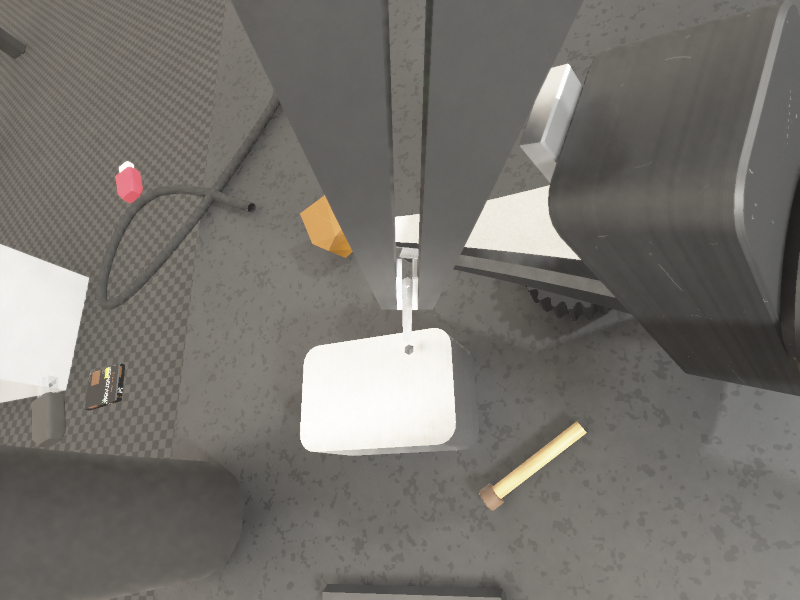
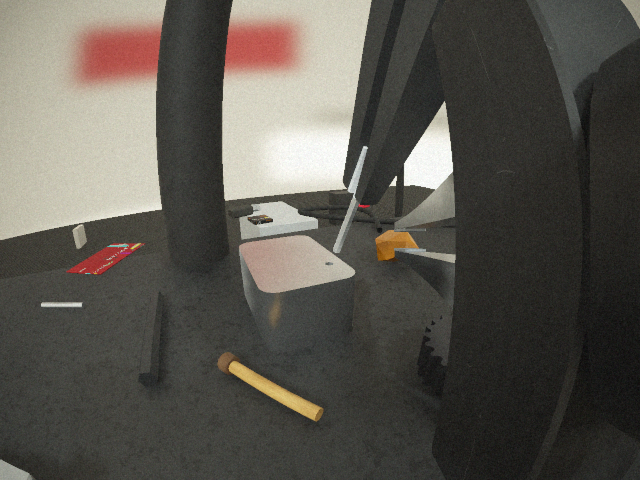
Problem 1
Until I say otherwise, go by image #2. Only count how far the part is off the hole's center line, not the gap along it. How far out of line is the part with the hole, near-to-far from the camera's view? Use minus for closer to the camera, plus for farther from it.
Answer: -1 mm

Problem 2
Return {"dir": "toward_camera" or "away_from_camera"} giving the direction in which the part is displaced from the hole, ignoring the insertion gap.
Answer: {"dir": "toward_camera"}

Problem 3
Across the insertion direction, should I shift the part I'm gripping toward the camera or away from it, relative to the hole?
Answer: I should shift it away from the camera.

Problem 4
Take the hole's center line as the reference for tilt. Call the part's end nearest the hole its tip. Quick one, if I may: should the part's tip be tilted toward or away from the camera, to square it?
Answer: Toward

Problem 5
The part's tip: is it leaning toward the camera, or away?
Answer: away

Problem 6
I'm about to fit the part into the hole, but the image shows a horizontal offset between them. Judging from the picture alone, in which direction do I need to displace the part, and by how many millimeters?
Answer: Left, 4 mm.

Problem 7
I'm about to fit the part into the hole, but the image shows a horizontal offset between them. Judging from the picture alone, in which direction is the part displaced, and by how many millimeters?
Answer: Right, 4 mm.

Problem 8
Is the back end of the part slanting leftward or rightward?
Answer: It slants rightward.

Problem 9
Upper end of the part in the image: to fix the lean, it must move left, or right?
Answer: left

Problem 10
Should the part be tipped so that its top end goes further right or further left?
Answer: left
